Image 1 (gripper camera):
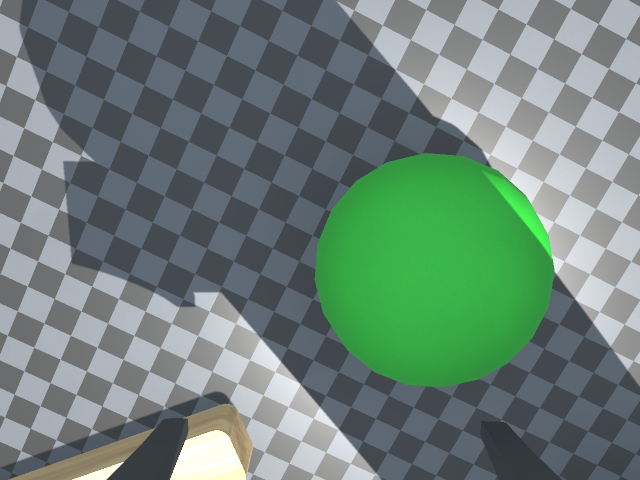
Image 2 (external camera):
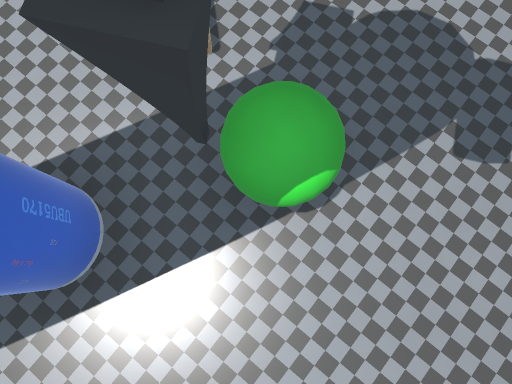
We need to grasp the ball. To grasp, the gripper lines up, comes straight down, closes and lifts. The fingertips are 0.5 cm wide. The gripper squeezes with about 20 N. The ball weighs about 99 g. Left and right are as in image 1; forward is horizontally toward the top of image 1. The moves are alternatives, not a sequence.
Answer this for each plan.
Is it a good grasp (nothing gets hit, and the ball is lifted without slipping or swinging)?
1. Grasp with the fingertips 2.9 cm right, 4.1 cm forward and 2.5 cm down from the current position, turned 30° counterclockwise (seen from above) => Yes.
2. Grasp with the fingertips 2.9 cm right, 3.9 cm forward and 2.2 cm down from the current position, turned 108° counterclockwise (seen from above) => Yes.
